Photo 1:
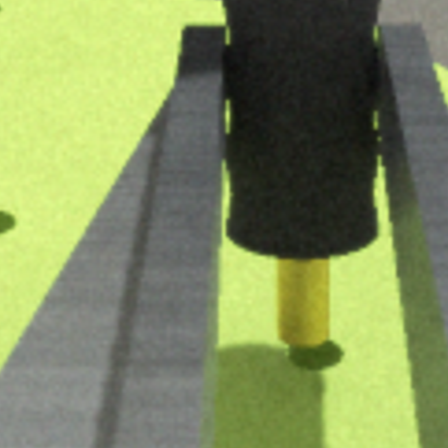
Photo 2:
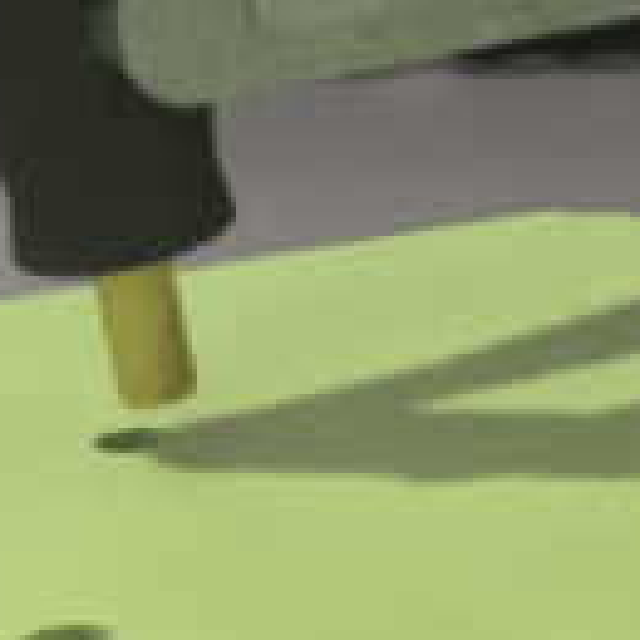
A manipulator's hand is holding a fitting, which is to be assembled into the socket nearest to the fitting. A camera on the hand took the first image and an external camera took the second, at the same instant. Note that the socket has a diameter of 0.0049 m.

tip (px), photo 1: [303, 335]
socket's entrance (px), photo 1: [314, 353]
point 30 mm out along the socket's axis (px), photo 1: [319, 28]
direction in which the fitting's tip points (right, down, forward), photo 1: [0.01, 0.97, 0.24]
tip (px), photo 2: [159, 393]
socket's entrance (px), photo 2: [135, 440]
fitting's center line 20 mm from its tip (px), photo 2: [84, 53]
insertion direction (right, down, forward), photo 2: [0.08, 0.93, 0.37]
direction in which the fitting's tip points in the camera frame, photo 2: [0.19, 0.88, 0.44]
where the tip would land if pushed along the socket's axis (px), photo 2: [164, 438]
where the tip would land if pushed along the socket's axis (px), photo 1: [302, 361]

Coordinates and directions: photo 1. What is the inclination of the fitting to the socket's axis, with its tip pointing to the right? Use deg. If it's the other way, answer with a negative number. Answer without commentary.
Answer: 0.9

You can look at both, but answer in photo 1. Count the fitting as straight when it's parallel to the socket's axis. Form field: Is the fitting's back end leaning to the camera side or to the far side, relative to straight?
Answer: The back end leans 8.0° to the far side.

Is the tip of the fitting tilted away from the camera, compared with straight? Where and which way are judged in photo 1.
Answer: No

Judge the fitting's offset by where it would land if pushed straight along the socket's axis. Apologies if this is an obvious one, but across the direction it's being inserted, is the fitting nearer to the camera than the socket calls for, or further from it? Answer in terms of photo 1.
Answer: nearer

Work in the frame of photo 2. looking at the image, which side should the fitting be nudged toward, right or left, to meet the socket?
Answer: left

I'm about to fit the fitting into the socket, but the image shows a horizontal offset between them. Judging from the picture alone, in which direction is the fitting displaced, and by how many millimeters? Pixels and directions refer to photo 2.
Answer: Right, 1.6 mm.
